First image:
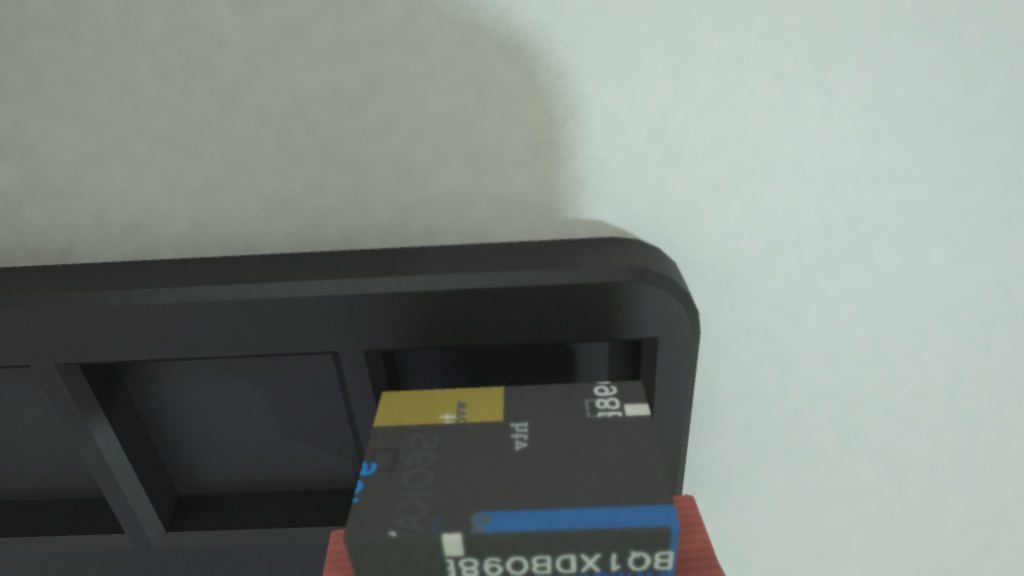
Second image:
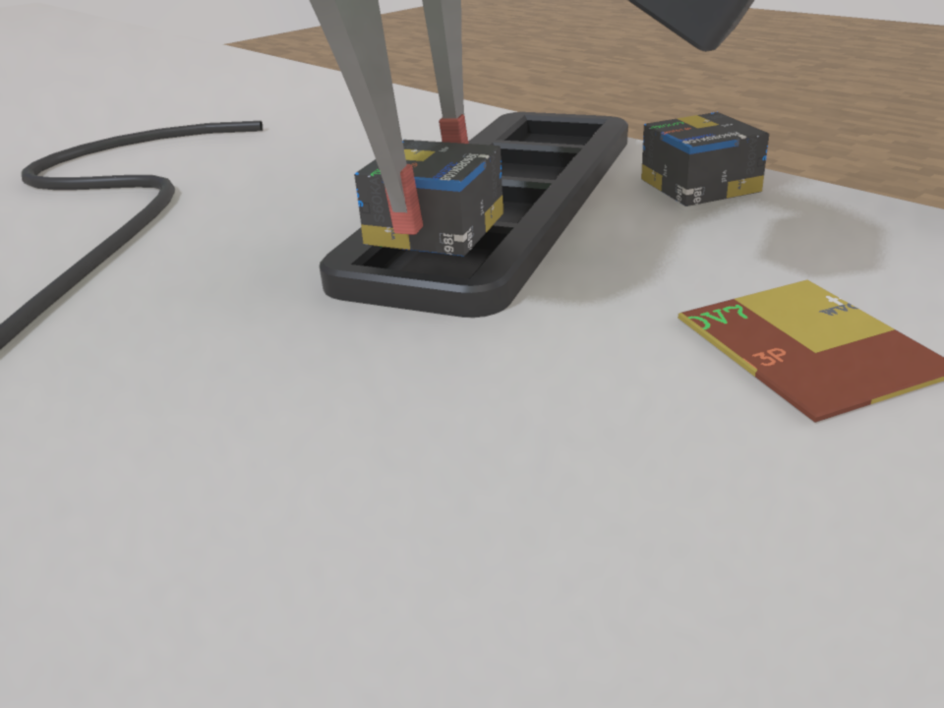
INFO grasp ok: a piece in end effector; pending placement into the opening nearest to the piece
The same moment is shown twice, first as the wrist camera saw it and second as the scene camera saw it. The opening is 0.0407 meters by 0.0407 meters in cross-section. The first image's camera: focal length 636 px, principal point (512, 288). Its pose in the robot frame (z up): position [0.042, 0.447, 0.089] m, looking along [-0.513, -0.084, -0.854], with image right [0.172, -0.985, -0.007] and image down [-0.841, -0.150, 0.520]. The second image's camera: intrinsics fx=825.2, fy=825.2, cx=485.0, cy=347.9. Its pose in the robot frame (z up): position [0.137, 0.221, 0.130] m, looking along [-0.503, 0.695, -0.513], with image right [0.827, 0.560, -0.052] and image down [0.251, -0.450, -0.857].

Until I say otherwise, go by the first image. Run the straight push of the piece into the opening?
Yes. It's lined up and straight, so push it straight in.
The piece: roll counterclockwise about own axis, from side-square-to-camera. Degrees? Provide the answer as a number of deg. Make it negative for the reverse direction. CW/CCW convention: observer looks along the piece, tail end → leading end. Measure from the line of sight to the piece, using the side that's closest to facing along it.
3
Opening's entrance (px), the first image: (517, 450)
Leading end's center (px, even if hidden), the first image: (518, 475)
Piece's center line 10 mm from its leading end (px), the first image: (518, 527)
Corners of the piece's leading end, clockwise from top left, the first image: (386, 392), (637, 381), (628, 545), (420, 552)
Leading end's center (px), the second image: (435, 229)
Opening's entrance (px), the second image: (435, 245)
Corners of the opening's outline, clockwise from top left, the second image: (357, 262), (408, 219), (507, 228), (466, 275)
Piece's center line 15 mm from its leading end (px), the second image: (432, 189)
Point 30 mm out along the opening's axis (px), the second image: (427, 164)
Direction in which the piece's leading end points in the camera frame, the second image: [0.05, 0.85, 0.52]
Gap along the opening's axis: 6.2 mm
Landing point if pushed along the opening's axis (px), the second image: (436, 245)
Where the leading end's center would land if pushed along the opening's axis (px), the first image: (518, 446)
